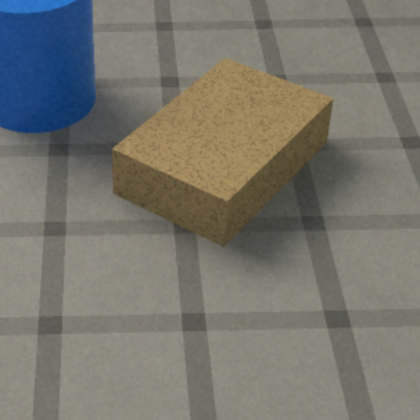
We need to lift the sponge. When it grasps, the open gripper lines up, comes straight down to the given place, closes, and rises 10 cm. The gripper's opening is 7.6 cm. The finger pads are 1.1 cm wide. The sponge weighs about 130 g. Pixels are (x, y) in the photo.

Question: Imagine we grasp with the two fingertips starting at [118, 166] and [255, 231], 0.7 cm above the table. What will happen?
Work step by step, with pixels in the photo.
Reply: Way in: clear.
The fingers overlap it by 2.0 cm from their tips.
Width at the pads: 6.1 cm
Once gripped, the pads press on it head-on.
Weight: about 130 g
Center of mass: [224, 145], 3.7 cm horizontally from the middle of where it's gripped
The pads can hold that.
Answer: It's held firmly, and lifts cleanly.
